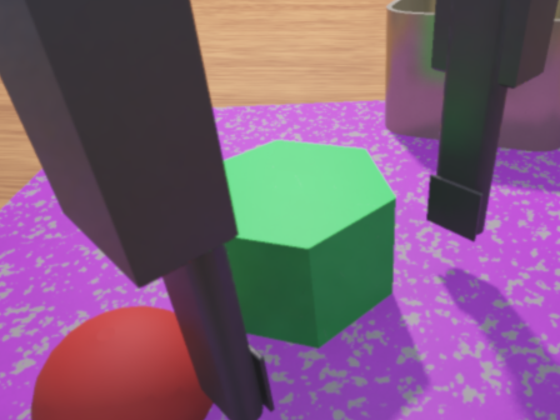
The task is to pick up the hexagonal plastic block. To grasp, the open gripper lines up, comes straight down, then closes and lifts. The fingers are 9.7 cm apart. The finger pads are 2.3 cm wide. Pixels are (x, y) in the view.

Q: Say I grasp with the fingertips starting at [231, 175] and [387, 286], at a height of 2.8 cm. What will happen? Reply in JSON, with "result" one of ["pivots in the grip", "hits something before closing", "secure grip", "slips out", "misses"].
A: {"result": "secure grip"}
